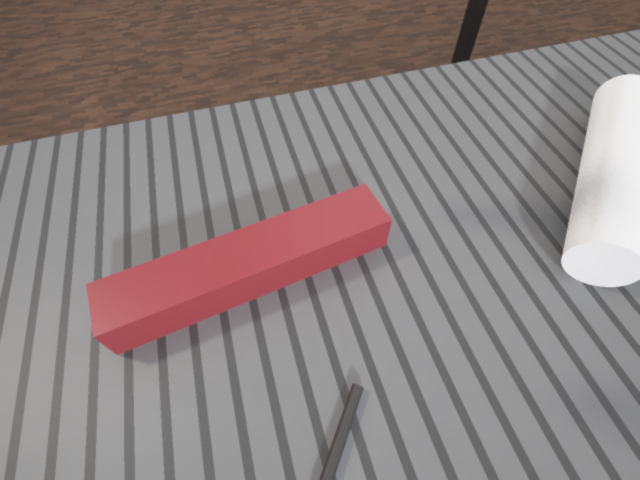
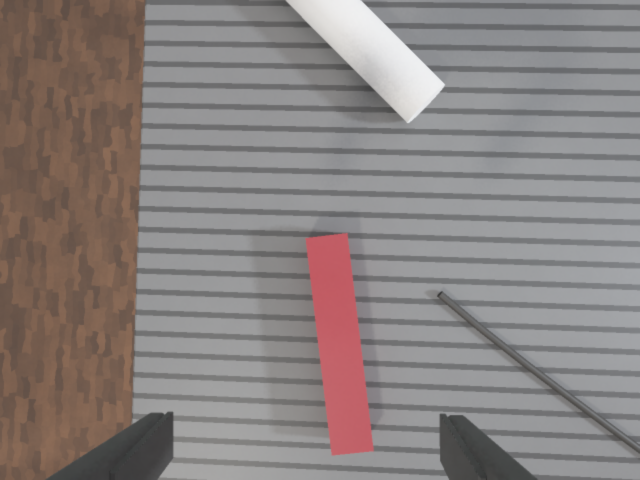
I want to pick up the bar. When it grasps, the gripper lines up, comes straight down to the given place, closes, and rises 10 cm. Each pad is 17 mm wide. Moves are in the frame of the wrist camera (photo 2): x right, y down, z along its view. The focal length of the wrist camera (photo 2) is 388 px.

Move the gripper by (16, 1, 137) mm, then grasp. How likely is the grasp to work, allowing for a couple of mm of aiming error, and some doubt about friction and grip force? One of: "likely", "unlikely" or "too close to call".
too close to call
